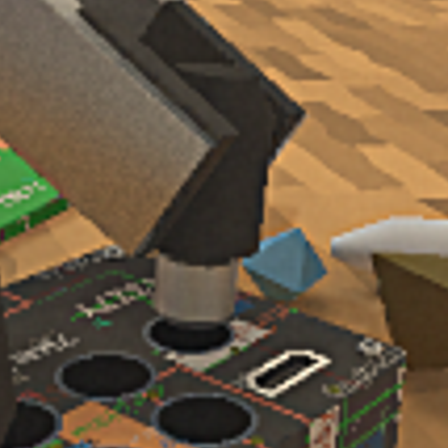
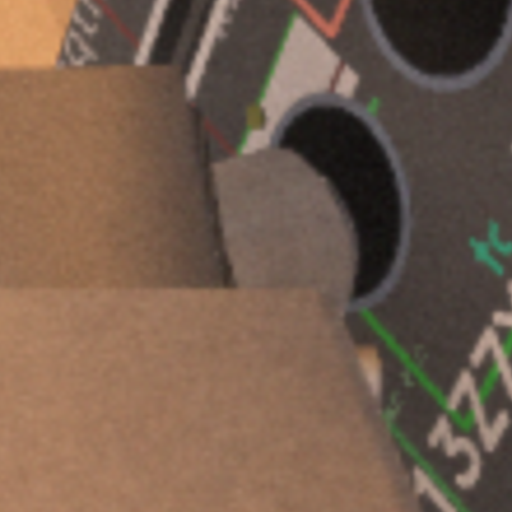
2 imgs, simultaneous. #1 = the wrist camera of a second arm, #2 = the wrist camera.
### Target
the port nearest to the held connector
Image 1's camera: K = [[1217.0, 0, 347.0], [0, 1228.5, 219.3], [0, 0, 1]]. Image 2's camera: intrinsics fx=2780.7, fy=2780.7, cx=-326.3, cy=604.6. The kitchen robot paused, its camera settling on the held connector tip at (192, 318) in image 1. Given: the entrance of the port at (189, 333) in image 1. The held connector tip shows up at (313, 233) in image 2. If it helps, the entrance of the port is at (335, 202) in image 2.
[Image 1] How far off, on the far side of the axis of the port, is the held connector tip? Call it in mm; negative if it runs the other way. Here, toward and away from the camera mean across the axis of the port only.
1.9

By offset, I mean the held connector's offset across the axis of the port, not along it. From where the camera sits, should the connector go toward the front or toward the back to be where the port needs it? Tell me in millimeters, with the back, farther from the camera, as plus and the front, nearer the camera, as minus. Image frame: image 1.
-1.9 mm

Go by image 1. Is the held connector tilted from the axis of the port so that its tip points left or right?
Left

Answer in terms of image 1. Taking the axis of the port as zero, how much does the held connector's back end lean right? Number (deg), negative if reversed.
3

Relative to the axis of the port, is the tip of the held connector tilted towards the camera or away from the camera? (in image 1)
Towards

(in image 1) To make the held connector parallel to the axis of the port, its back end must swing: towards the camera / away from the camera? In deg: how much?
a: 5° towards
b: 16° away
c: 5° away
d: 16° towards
a
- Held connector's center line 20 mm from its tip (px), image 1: (203, 208)
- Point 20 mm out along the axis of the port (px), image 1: (193, 226)
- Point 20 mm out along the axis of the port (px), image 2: (111, 256)
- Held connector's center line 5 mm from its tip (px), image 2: (257, 253)
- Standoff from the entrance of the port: 1.9 mm
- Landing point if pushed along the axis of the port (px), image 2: (334, 228)
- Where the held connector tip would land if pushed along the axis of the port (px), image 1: (192, 328)

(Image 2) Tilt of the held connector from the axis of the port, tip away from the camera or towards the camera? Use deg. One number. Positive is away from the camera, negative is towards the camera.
-4

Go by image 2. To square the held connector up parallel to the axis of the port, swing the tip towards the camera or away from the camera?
Away
